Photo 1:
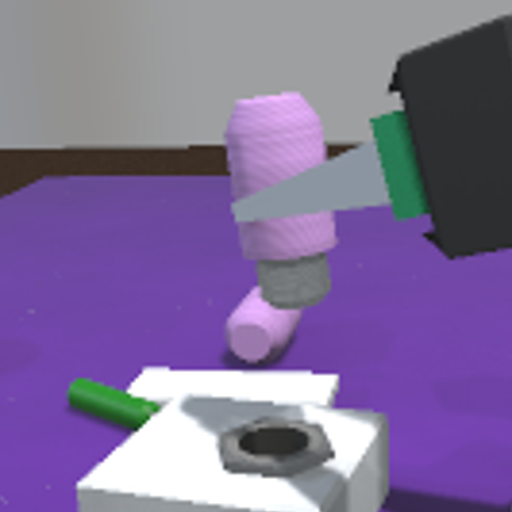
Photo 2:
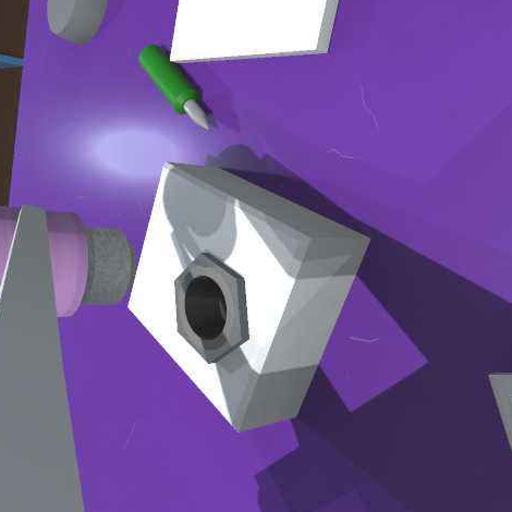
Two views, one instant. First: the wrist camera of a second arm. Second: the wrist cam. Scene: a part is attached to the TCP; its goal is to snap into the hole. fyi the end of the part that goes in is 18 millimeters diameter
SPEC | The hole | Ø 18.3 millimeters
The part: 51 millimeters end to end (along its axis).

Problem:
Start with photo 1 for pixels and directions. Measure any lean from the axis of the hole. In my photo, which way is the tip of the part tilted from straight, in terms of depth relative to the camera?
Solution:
Toward the camera
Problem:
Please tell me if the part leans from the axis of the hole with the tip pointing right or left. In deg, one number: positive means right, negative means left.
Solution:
5
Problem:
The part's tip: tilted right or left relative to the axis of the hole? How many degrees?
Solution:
right, 5°
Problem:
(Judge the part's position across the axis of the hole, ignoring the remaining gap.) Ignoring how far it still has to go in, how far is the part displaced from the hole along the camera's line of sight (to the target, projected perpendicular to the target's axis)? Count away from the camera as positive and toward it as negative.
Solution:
+13.5 mm
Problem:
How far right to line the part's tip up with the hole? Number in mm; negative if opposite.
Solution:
-7.7
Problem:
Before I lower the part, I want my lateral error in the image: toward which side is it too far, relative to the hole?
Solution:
The right.
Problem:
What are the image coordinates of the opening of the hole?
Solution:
[274, 441]
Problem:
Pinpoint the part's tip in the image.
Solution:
[297, 302]
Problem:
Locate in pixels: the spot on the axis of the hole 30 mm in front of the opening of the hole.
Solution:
[267, 329]
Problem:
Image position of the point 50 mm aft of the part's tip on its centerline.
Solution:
[269, 102]
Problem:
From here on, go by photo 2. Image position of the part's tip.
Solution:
[123, 266]
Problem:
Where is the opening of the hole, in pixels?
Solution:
[204, 307]
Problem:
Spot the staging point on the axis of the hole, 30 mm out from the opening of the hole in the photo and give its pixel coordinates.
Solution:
[114, 315]
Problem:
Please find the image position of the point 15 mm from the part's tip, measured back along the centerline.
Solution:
[64, 263]
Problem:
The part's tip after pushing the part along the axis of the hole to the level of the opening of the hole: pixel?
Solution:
[224, 263]
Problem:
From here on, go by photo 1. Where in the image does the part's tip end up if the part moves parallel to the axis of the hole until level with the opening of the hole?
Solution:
[302, 418]
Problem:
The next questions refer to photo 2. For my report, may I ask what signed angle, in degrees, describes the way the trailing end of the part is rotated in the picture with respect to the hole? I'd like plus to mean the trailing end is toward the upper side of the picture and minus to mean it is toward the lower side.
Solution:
+4°
